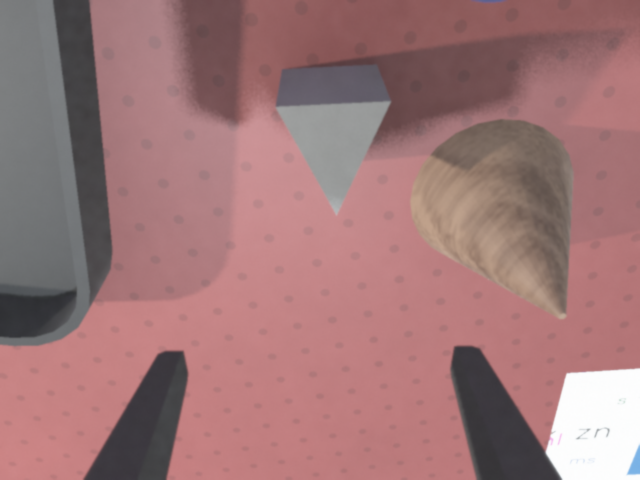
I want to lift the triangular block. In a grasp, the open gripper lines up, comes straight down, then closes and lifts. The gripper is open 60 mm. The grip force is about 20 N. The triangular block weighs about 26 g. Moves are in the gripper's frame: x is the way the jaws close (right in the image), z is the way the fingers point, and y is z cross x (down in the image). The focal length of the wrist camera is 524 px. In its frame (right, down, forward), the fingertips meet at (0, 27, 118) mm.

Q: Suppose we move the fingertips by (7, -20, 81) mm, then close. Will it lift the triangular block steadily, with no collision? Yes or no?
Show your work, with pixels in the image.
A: Open fingertips: (247, 139) and (426, 136)
Their height above the table: 32 mm
Way in: clear.
The fingers overlap it by 9 mm from their tips.
Width at the pads: 26 mm
Once gripped, the pads press on it about 25° from head-on.
Weight: about 26 g
Center of mass: (332, 121), 2 mm horizontally from the middle of where it's gripped
The pads can hold that.
Answer: Yes

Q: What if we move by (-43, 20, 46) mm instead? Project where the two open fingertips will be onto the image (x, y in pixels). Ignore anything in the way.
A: (90, 300) and (278, 297)

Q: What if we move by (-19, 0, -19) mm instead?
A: (67, 435) and (375, 430)

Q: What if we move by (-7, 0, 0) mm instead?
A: (156, 362) and (422, 358)

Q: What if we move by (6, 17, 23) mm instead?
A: (233, 342) and (448, 338)
